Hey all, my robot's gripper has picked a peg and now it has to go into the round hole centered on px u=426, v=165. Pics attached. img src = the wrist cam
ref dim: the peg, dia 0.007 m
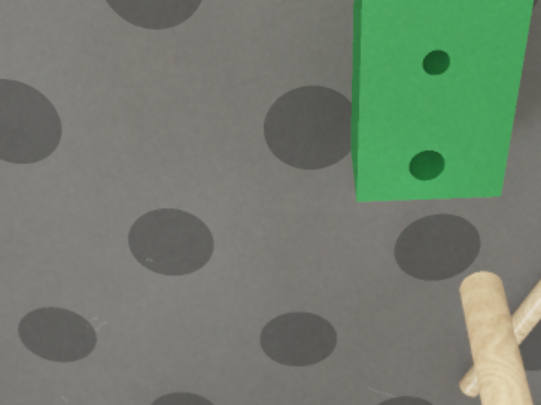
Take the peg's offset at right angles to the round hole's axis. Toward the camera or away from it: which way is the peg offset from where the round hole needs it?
Toward

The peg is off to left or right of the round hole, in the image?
Right

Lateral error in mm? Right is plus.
5 mm

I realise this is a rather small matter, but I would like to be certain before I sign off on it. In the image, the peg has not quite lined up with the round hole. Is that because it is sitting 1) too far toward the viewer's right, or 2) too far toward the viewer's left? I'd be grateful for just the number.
1
